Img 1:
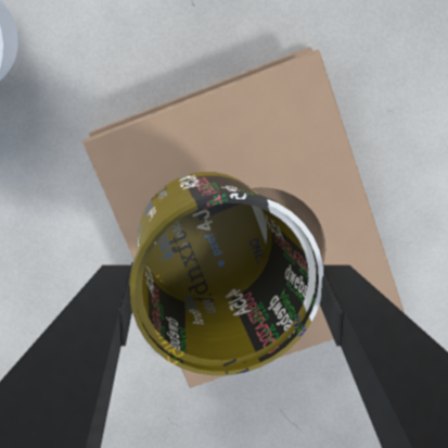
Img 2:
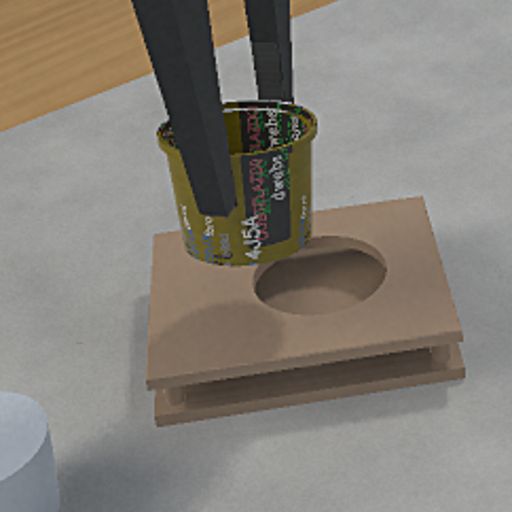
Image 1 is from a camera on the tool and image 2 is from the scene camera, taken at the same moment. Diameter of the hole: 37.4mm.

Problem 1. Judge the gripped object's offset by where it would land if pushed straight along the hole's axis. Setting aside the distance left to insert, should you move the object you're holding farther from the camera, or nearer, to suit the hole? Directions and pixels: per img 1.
Farther
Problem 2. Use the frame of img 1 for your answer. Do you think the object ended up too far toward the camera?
Yes
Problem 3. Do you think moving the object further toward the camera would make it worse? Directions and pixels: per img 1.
Yes
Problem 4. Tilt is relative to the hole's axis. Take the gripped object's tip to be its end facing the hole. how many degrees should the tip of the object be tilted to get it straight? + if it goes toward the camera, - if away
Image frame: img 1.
-1.9°
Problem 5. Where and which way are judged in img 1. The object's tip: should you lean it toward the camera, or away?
away
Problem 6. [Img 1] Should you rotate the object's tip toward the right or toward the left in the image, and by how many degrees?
Toward the right, 8.1°
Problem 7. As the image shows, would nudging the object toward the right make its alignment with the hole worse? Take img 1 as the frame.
No
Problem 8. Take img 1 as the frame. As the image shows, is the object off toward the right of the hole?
No
